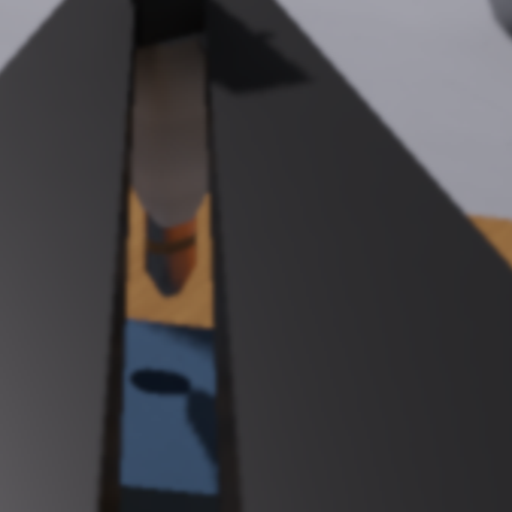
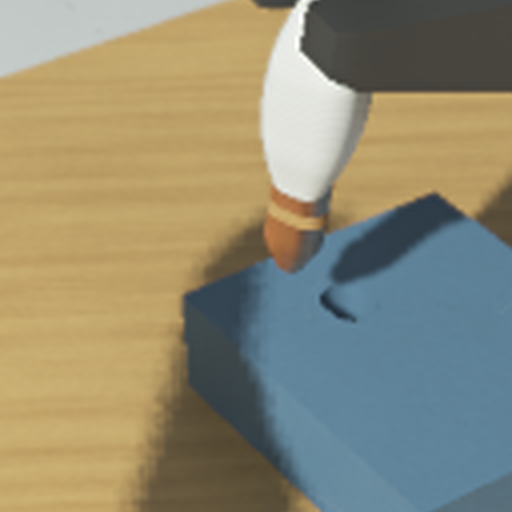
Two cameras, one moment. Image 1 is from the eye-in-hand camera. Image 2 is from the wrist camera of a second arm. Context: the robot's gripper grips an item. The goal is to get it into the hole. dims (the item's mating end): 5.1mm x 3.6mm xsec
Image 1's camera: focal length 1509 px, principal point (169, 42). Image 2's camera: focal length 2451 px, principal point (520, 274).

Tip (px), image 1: (170, 292)
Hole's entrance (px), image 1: (160, 382)
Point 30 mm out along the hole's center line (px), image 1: (210, 77)
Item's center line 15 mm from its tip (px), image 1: (170, 153)
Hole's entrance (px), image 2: (349, 302)
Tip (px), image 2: (287, 266)
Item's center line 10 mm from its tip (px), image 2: (304, 170)
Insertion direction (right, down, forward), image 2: [-0.02, 0.81, 0.58]
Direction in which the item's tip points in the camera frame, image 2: [-0.19, 0.77, 0.61]
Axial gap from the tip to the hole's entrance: 6.1 mm
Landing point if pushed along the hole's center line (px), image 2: (290, 325)
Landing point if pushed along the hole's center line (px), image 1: (161, 349)
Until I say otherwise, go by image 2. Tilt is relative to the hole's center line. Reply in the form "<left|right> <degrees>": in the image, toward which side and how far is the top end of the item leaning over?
right 10
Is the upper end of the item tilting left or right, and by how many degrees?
Right, 10 degrees
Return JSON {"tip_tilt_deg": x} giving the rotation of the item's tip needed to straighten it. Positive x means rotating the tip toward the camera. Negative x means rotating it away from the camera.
{"tip_tilt_deg": 4}
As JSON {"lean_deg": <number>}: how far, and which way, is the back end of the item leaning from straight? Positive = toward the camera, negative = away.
{"lean_deg": 4}
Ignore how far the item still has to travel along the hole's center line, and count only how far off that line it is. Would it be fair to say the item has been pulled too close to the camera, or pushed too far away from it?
pulled
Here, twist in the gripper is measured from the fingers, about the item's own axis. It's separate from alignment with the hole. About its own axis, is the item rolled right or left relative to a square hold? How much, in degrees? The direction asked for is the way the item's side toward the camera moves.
31° right
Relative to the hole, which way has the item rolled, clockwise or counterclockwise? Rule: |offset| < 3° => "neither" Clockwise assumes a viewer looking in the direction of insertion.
Counterclockwise
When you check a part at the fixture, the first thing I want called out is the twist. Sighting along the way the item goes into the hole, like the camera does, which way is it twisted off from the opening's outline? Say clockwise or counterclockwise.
counterclockwise
